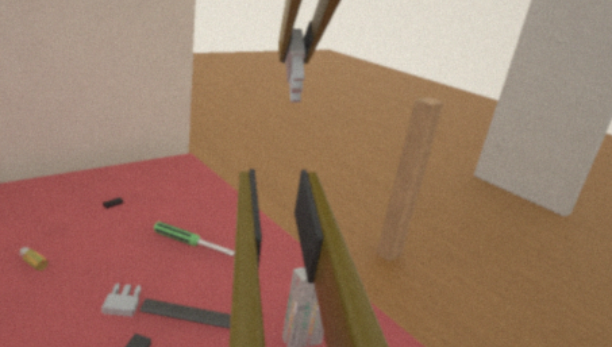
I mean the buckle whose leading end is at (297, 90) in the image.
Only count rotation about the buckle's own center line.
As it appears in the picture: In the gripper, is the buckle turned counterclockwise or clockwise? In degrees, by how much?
Counterclockwise, 8.3°

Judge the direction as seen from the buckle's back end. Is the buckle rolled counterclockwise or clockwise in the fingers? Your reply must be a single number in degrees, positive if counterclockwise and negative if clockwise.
-8.3

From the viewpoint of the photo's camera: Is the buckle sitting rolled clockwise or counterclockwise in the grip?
Counterclockwise
